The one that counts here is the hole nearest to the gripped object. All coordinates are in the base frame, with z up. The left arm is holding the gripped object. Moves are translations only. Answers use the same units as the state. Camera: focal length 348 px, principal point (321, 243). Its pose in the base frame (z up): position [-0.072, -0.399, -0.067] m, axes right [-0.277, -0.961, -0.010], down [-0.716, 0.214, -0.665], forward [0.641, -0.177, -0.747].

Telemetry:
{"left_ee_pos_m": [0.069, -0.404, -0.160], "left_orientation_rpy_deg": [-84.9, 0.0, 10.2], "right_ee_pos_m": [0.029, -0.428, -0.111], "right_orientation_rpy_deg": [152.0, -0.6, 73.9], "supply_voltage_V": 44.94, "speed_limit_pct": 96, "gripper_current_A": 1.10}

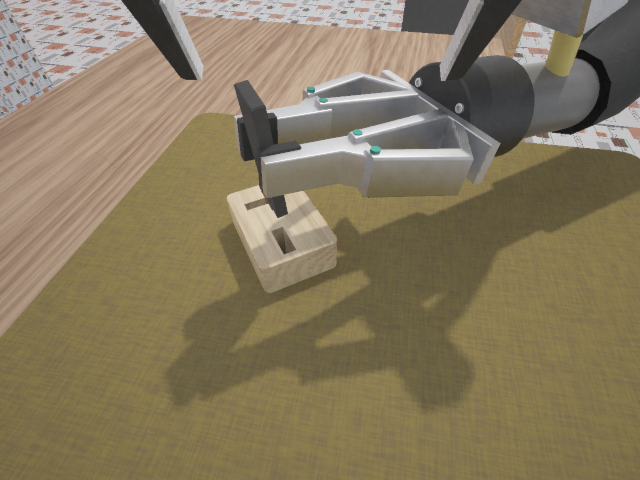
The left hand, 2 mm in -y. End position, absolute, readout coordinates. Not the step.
[0.069, -0.406, -0.160]
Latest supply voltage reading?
44.94 V
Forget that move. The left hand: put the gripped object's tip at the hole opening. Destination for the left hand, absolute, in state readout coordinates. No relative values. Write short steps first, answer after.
Now at [0.069, -0.404, -0.160]
Move by [0.000, -0.001, -0.030]
x: 0.069 + 0.000 = 0.069
y: -0.404 - 0.001 = -0.405
z: -0.160 - 0.030 = -0.190
Answer: [0.069, -0.405, -0.190]
